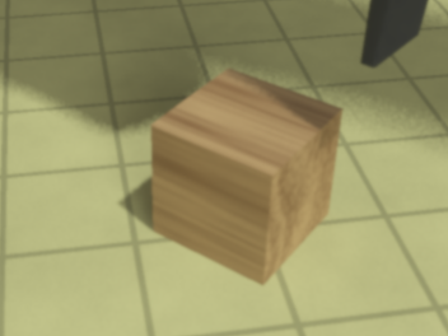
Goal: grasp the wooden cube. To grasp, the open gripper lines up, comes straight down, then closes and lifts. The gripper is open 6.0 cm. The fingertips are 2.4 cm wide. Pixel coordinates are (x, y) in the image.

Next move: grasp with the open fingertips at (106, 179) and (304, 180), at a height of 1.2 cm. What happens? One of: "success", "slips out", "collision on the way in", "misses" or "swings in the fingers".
collision on the way in
